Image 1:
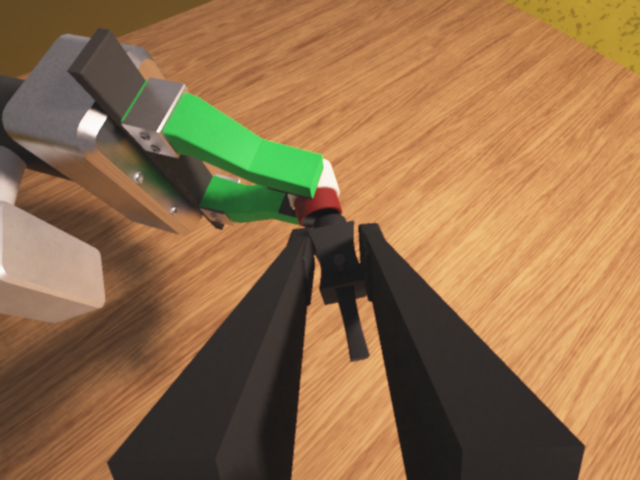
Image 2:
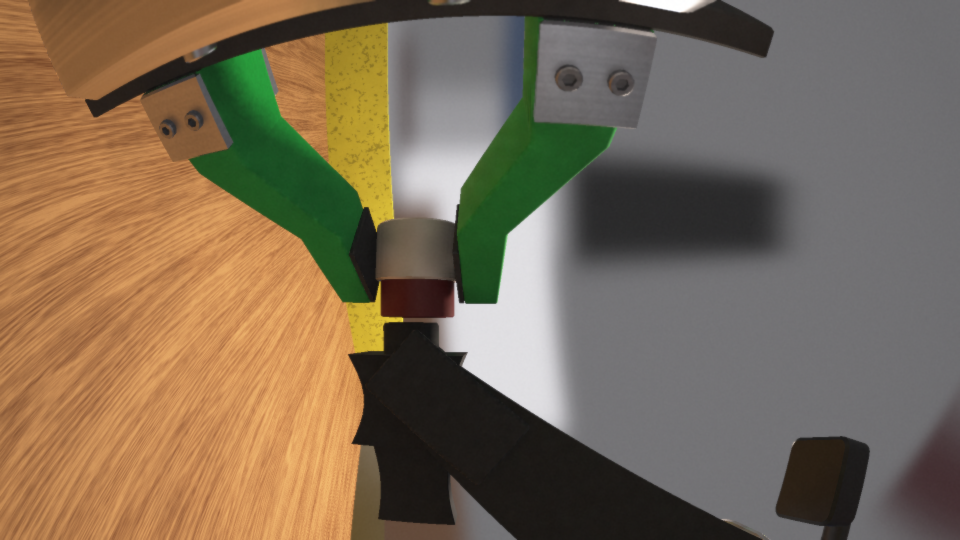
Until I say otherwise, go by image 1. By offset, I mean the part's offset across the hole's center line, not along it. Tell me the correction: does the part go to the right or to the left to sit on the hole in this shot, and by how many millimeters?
To the left, 3.1 millimeters
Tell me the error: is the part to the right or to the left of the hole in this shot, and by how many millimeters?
To the right, 3.1 millimeters
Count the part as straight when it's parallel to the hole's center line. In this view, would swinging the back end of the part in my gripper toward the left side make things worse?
Yes
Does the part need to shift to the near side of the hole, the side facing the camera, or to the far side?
near
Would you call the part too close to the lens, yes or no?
No
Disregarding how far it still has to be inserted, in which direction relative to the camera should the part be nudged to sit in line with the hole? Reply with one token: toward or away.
toward
